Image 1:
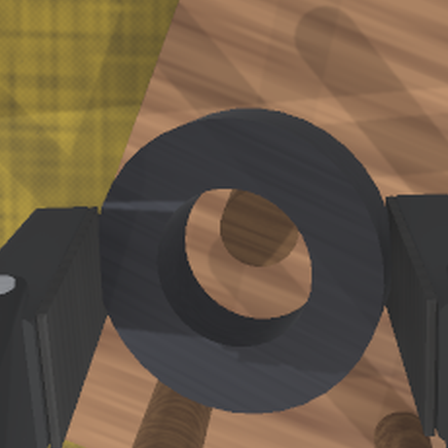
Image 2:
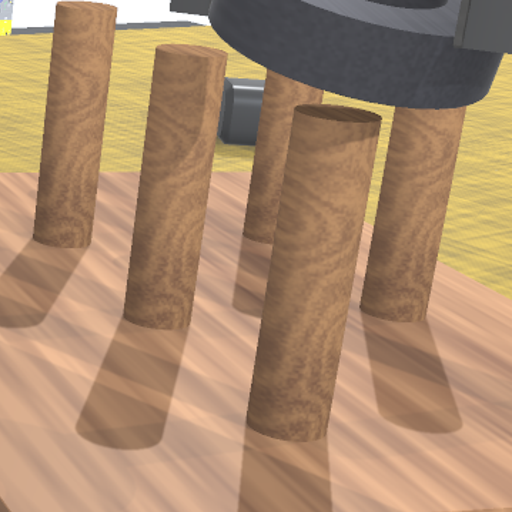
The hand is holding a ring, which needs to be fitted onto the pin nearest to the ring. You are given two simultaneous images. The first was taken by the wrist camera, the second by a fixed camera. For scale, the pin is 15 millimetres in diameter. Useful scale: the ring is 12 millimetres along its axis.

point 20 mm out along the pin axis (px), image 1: (251, 266)
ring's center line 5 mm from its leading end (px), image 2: (356, 21)
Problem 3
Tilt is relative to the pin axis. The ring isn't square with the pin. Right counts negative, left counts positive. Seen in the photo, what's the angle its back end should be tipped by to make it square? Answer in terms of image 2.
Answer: 9°
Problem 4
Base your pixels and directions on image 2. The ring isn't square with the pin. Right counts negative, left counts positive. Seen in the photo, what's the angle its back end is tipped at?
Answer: -9°
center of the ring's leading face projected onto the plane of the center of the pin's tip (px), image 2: (336, 113)
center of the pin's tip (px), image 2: (337, 112)
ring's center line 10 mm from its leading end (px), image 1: (237, 263)
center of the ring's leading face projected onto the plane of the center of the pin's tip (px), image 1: (259, 226)
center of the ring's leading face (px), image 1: (255, 246)
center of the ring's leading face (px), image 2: (346, 48)
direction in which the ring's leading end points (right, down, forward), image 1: [0.27, -0.12, 0.95]
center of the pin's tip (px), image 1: (259, 228)
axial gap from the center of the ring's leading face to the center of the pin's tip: 11.2 mm
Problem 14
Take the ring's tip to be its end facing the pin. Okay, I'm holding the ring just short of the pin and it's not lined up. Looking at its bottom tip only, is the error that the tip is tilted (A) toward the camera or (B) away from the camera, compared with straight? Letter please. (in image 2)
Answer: B
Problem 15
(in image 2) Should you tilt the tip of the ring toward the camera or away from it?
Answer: toward
